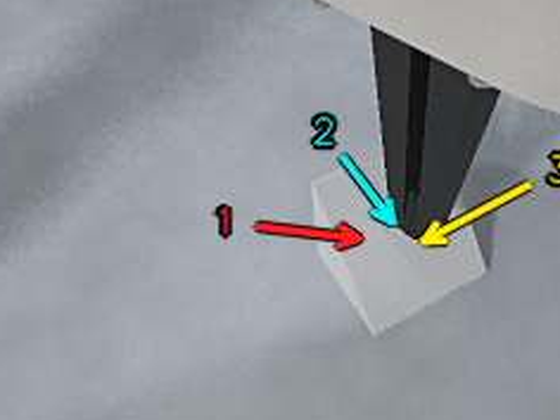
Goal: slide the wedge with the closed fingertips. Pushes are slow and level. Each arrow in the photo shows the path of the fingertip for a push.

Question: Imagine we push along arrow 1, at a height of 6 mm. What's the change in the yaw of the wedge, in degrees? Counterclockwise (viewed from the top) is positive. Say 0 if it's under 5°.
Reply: 22
